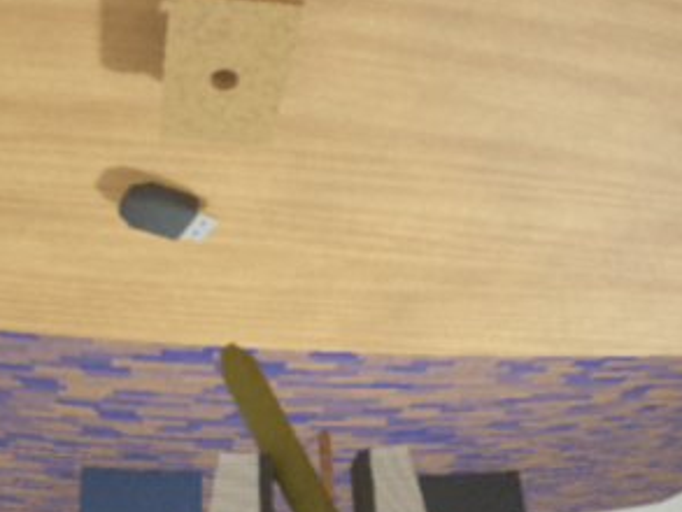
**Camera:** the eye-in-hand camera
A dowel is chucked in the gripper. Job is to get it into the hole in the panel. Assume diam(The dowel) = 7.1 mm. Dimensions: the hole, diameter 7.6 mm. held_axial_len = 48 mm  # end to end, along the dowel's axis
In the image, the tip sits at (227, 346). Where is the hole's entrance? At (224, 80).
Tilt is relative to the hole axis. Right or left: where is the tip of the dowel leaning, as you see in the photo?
left

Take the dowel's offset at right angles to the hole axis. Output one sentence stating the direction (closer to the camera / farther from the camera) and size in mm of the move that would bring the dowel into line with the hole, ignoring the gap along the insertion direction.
Move it 3.3 mm farther from the camera.

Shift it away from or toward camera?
Away

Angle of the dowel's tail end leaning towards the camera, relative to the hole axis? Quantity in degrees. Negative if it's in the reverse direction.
-9

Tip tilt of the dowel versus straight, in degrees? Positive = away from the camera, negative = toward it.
-9°
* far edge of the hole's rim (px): (224, 90)
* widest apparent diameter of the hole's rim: 30 px
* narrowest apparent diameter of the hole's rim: 22 px
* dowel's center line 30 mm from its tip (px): (304, 492)
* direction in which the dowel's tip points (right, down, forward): [-0.45, -0.81, 0.39]
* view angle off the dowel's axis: 74 degrees
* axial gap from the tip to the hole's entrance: 75.8 mm
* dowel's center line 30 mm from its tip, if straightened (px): (230, 507)
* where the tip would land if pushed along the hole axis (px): (224, 70)
